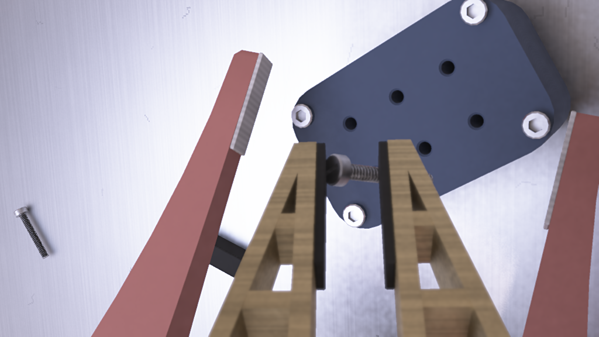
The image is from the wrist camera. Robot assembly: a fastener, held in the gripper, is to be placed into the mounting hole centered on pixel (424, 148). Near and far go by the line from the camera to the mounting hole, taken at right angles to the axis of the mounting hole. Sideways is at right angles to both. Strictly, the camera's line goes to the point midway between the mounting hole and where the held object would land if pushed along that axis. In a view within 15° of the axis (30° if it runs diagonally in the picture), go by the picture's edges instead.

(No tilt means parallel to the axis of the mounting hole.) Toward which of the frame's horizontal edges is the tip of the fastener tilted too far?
Toward the bottom edge

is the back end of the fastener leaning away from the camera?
yes

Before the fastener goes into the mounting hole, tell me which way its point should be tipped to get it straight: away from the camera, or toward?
Away

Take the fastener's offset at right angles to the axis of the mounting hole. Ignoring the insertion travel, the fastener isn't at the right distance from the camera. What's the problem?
It's too close to the camera.

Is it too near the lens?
Yes
